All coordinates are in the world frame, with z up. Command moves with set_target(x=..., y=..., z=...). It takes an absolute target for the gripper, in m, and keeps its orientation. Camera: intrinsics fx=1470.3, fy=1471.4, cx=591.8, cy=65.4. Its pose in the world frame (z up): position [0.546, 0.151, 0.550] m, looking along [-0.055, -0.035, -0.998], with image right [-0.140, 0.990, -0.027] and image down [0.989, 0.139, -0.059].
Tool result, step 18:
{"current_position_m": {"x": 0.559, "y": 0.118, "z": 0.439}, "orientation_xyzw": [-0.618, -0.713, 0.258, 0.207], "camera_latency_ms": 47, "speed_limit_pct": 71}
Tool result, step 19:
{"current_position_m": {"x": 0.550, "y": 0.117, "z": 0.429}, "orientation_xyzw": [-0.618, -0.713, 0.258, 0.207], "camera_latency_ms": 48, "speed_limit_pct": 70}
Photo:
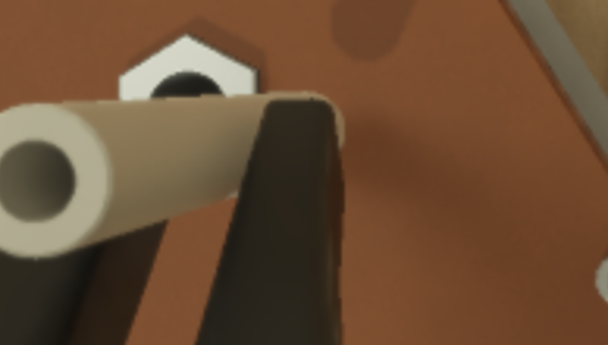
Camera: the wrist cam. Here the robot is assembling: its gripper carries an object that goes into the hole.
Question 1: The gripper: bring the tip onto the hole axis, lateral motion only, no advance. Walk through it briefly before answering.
Now at {"x": 0.550, "y": 0.117, "z": 0.429}
Move by {"x": 0.000, "y": -0.015, "z": 0.000}
x: 0.550 + 0.000 = 0.550
y: 0.117 - 0.015 = 0.102
z: 0.429 + 0.000 = 0.429
=> set_target(x=0.550, y=0.102, z=0.429)
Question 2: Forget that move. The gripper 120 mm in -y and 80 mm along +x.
set_target(x=0.630, y=-0.003, z=0.429)
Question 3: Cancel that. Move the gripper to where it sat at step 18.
set_target(x=0.559, y=0.118, z=0.439)
